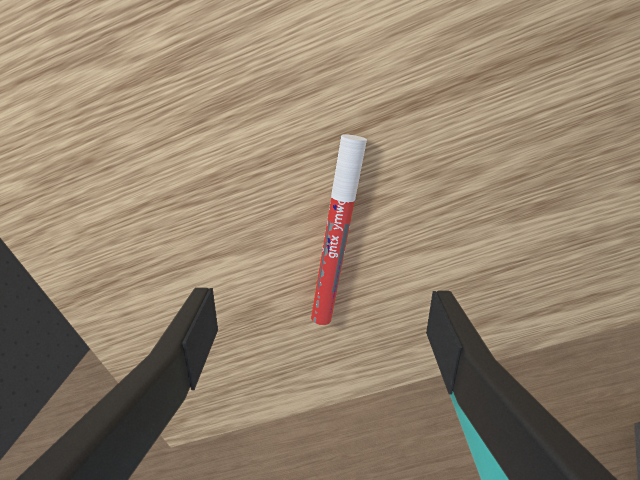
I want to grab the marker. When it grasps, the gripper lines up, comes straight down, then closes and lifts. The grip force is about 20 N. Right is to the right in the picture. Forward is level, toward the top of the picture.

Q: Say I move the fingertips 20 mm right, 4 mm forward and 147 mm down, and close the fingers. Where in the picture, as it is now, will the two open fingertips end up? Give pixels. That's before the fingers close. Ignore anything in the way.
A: (303, 172) and (405, 173)

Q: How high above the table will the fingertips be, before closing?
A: 6 mm

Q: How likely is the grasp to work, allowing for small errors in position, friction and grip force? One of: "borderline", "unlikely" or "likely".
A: likely

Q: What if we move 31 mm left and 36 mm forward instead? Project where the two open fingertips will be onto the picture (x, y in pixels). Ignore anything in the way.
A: (87, 200) and (329, 203)

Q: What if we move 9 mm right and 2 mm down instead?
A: (244, 305) and (454, 308)
